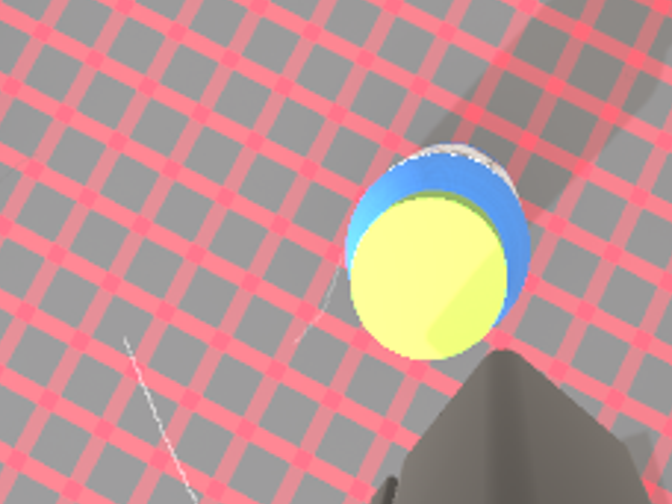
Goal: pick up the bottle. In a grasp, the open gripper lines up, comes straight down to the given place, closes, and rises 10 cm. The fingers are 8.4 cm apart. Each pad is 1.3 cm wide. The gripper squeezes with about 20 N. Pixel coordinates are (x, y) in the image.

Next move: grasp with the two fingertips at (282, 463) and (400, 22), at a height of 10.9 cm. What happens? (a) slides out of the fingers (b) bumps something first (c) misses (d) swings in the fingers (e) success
a
